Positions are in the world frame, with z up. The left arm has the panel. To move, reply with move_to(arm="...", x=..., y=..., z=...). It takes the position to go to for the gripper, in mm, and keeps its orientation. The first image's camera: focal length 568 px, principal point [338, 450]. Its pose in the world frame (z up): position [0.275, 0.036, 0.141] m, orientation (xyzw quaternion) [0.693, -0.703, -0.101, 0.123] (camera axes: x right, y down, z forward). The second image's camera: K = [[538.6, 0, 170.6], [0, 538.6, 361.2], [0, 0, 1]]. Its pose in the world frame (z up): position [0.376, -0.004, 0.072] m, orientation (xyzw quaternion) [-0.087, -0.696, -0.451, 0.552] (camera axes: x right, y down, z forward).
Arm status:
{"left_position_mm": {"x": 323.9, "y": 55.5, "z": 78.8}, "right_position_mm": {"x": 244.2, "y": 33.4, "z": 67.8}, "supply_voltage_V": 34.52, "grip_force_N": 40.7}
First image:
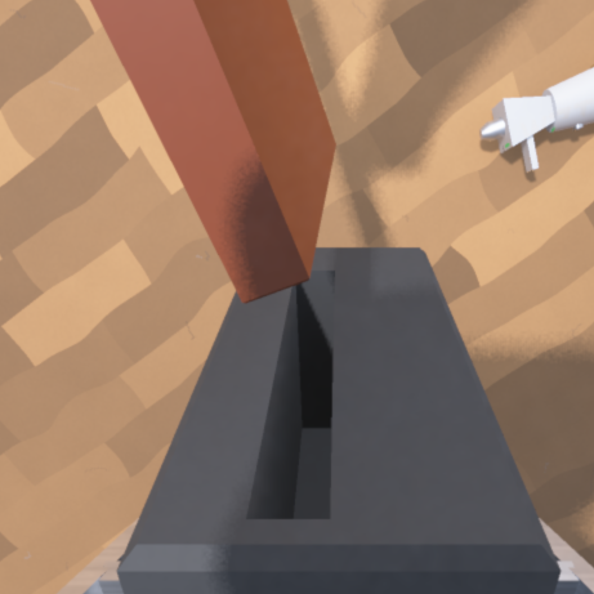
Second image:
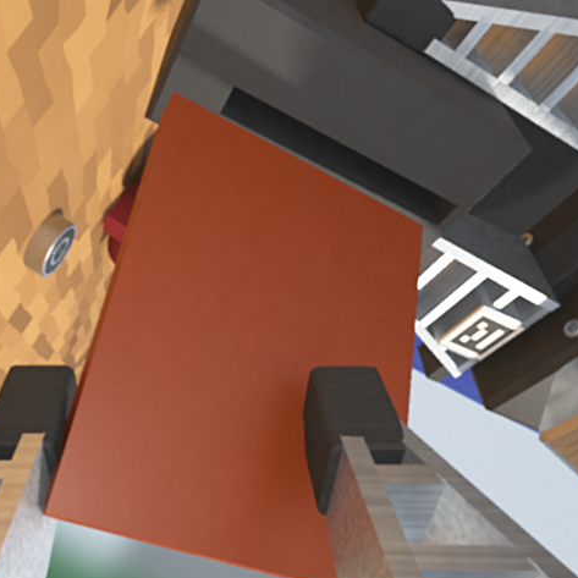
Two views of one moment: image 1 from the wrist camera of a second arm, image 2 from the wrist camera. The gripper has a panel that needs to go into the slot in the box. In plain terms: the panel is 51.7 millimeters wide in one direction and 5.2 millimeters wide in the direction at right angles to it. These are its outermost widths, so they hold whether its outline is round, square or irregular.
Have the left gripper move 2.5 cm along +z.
move_to(arm="left", x=323.9, y=55.5, z=103.8)
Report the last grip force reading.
40.7 N
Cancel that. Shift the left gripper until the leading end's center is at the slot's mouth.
move_to(arm="left", x=308.9, y=55.7, z=85.4)
